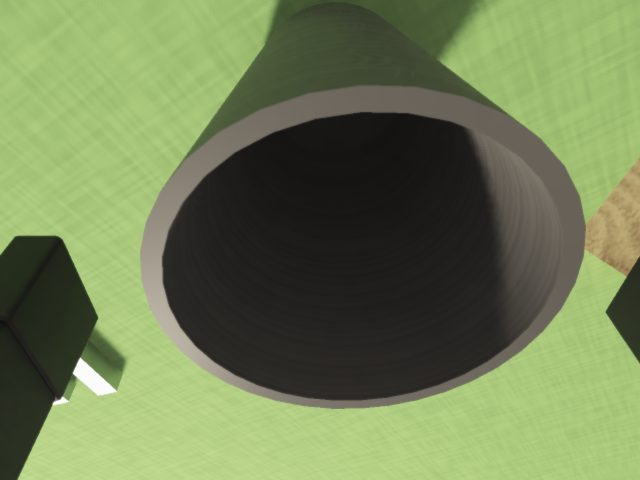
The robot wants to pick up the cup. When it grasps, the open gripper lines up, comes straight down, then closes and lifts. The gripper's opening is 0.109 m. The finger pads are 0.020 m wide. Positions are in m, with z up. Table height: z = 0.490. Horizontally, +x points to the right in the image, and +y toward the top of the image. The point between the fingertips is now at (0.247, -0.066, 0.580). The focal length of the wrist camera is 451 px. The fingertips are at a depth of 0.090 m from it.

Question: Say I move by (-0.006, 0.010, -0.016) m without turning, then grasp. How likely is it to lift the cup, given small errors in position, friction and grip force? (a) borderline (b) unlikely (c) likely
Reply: c
